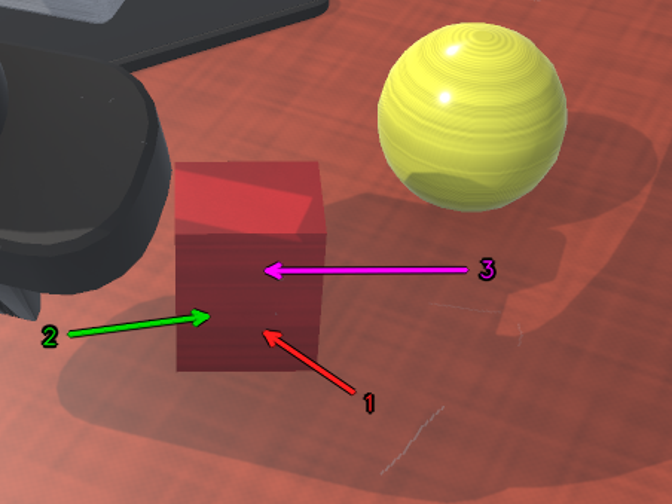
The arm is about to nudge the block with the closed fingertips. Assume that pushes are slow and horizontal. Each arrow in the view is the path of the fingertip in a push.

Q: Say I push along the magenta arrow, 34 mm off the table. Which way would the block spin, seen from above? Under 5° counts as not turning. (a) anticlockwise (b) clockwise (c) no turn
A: b
